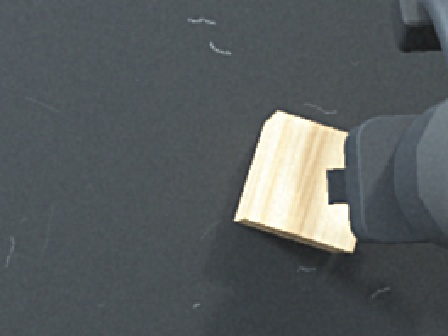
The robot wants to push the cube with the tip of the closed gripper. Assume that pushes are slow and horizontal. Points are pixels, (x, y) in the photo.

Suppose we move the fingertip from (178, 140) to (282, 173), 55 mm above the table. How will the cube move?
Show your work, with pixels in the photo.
In the photo, it goes mostly right.
The center of mass is at (306, 184). Projected to the push's height, it's at (312, 182).
The push's line passes through the center of mass.
Pushing right, through the center of mass, slides it with almost no turn.
Answer: It slides along with almost no turn.
